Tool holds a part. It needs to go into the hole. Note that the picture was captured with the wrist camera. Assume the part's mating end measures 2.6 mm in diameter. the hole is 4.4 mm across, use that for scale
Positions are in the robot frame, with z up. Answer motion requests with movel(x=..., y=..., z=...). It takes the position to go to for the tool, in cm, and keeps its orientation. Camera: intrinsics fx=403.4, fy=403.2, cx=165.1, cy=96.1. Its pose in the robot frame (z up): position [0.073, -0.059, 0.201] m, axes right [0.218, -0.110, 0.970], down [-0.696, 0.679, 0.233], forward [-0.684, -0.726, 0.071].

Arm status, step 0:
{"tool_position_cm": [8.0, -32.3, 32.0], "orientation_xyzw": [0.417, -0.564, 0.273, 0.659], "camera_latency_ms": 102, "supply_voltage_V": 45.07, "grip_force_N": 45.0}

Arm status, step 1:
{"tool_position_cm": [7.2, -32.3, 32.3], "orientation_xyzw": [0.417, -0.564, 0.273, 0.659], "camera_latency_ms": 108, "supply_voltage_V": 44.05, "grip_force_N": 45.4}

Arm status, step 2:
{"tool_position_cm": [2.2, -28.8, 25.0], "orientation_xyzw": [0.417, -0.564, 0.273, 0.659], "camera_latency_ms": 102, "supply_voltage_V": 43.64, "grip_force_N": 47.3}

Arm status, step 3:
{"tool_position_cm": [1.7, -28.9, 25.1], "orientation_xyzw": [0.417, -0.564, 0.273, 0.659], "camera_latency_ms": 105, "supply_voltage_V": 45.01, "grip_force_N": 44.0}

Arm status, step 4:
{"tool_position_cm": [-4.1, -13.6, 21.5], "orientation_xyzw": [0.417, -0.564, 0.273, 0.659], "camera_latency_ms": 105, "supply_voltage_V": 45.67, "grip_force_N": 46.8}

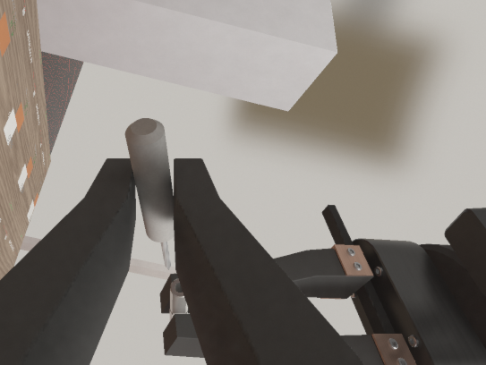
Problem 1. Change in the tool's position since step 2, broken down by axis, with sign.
[-6.3, 15.2, -3.5]
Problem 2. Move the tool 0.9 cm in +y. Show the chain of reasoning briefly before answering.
Now at [-4.1, -13.6, 21.5]
Move by [0.0, 0.9, 0.0]
x: -4.1 + 0.0 = -4.1
y: -13.6 + 0.9 = -12.7
z: 21.5 + 0.0 = 21.5
Answer: movel(x=-4.1, y=-12.7, z=21.5)
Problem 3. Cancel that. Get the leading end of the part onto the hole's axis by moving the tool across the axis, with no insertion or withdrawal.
movel(x=-4.0, y=-13.7, z=22.0)
